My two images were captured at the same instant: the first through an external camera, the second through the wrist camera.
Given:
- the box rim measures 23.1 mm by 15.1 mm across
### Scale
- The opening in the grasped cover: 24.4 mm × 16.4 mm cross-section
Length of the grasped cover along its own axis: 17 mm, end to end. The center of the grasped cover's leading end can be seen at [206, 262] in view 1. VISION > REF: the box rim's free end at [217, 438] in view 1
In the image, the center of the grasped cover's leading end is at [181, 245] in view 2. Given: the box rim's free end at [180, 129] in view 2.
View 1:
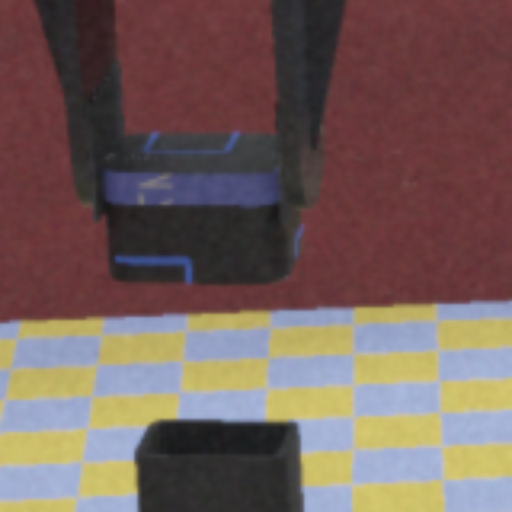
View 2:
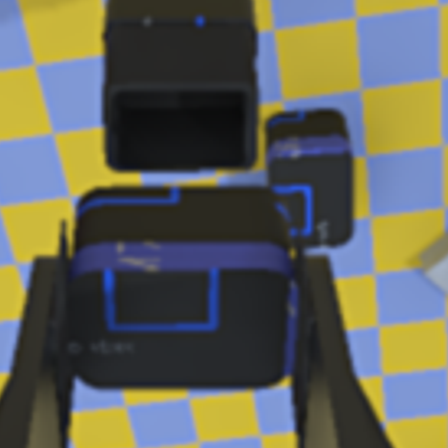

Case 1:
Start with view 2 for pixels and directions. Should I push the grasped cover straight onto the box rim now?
Yes. It's lined up and straight, so push it straight on.
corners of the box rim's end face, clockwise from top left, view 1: [151, 419], [301, 421], [285, 459], [131, 457]
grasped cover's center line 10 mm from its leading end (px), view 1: [203, 199]
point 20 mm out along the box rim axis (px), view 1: [210, 315]
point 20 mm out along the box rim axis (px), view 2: [181, 207]
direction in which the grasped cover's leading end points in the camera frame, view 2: [-0.01, -0.64, 0.77]
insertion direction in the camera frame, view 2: [-0.01, -0.64, 0.77]
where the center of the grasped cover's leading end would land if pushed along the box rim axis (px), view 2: [180, 129]
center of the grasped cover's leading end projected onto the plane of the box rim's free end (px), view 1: [217, 438]
